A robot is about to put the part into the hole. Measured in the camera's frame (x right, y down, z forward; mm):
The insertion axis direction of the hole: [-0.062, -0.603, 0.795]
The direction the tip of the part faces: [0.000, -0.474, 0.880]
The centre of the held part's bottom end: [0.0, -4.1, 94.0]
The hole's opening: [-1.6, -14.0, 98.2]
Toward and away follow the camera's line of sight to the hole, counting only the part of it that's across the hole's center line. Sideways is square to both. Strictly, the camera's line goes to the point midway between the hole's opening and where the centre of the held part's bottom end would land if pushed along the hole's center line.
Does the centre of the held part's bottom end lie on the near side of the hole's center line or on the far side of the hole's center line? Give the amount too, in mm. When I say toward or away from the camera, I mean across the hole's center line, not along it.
5.4 mm to the far side
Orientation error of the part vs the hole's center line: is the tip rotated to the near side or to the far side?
Far side
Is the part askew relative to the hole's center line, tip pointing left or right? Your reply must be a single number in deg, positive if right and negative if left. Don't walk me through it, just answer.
3
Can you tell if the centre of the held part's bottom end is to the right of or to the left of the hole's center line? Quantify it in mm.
0.5 mm right
